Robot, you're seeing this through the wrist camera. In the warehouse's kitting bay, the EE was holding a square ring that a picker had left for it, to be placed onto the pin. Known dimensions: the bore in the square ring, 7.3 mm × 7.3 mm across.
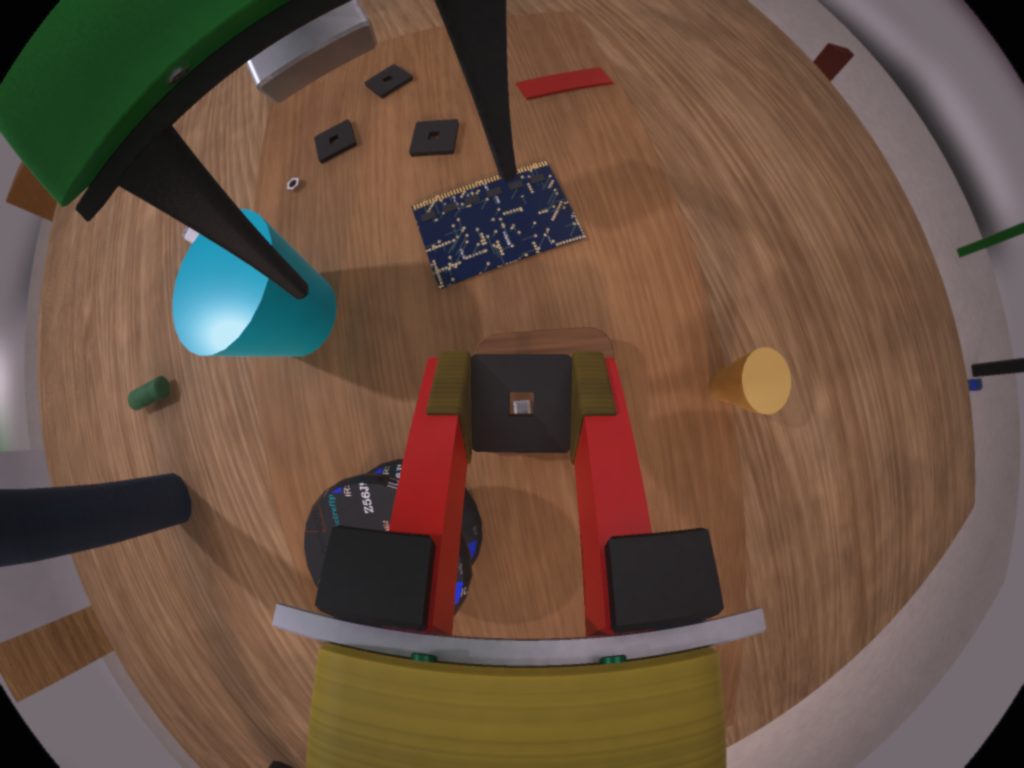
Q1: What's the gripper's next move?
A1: Tilt the square ring's rear end 10° up in the image, pivoting on its leading end. Twist it 5° counterclockwise, as seen from its rear end. Move the square ring 2.5 mm down in the image. Then push it straight on.
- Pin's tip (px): (522, 408)
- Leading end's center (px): (521, 402)
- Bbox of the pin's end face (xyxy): [516, 403, 527, 414]
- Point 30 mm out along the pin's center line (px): (522, 410)
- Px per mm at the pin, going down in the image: 2.5
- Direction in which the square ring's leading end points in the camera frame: [0.05, -0.12, 0.99]
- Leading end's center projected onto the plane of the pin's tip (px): (521, 402)
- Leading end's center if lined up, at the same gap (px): (522, 410)
